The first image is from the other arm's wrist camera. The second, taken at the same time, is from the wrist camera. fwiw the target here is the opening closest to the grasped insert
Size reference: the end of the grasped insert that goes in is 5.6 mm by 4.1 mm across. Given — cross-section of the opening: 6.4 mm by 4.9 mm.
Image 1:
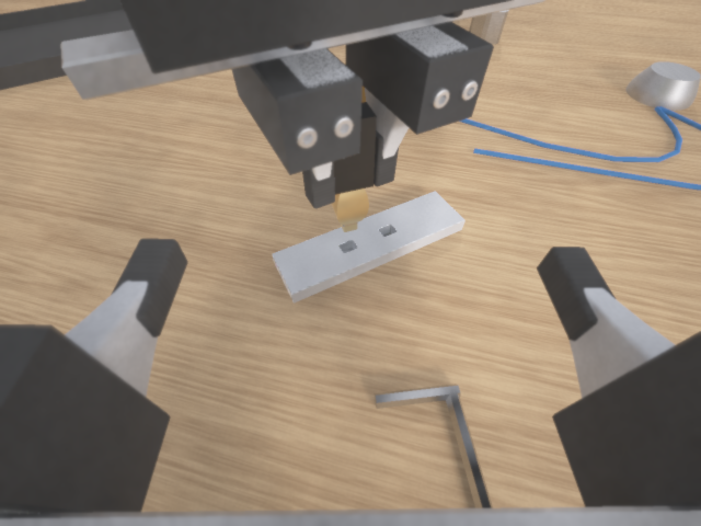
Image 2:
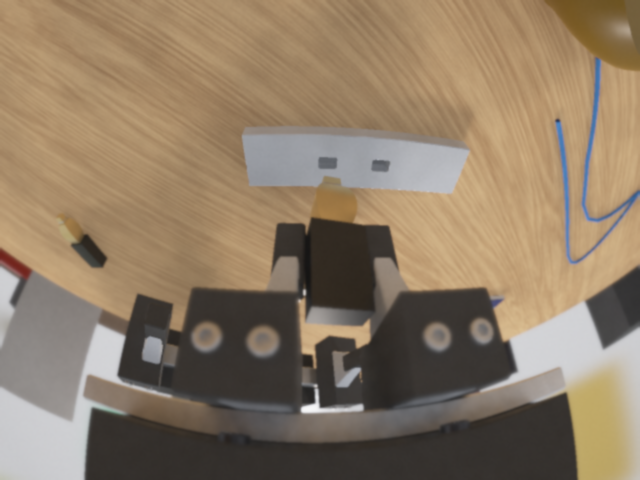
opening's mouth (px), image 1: (348, 246)
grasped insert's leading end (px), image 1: (349, 227)
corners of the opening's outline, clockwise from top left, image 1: (338, 245), (352, 239), (358, 247), (343, 253)
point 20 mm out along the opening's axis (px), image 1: (347, 210)
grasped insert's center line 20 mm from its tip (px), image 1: (349, 185)
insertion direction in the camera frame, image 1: [0.00, 0.61, 0.80]
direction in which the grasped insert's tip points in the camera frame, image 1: [0.00, 0.60, 0.80]
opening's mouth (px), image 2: (327, 163)
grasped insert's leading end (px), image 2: (330, 181)
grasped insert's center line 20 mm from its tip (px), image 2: (334, 228)
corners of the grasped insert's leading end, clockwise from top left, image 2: (323, 175), (341, 178), (337, 188), (320, 185)
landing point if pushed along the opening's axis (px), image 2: (329, 163)
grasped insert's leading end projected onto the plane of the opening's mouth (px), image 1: (349, 245)
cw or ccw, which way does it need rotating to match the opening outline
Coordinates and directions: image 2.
ccw
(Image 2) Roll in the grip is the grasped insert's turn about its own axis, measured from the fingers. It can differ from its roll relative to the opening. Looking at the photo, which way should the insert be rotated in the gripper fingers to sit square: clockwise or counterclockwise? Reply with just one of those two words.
counterclockwise
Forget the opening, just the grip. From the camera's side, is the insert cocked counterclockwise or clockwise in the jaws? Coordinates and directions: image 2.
clockwise
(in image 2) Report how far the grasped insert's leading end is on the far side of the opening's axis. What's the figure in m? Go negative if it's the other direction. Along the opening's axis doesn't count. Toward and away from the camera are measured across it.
0.000
